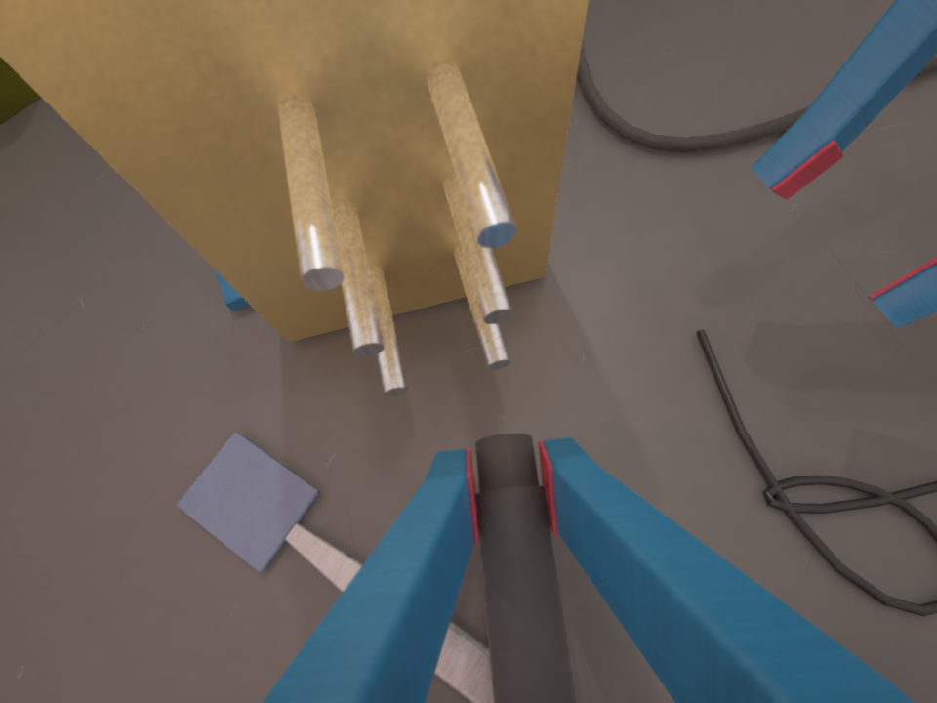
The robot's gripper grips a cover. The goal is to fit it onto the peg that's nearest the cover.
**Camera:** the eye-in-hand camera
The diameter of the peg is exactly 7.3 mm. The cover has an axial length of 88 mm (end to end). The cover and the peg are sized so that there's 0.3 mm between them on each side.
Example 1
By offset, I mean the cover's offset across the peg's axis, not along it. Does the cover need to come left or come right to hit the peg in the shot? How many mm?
Right, 4.9 mm

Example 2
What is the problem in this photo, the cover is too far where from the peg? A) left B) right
A

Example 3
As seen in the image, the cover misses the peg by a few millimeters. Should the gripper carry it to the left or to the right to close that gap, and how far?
To the right, 4.9 mm

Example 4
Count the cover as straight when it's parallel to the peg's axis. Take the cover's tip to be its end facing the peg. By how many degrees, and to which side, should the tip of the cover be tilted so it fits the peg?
9° to the left

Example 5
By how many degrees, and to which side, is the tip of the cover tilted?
9° to the right
